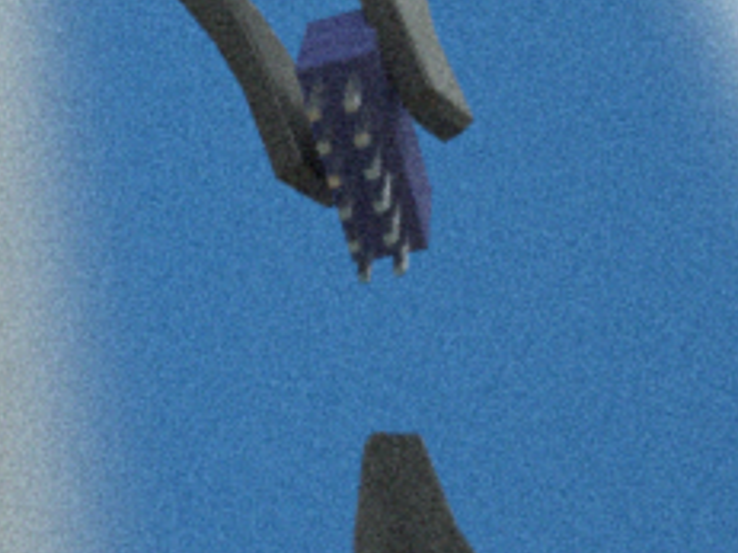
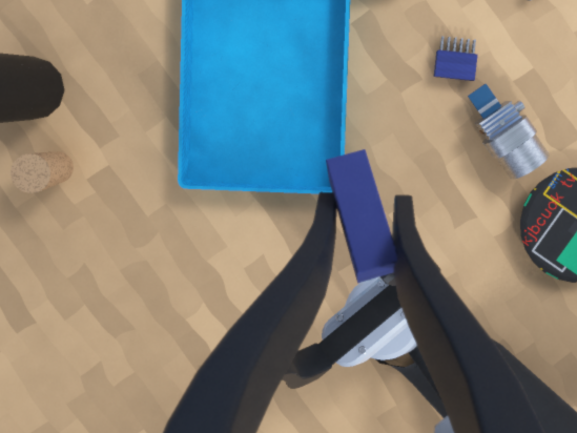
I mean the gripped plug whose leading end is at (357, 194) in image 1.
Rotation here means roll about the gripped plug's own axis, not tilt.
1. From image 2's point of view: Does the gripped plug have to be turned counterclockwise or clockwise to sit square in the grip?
clockwise
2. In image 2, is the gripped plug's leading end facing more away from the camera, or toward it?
away
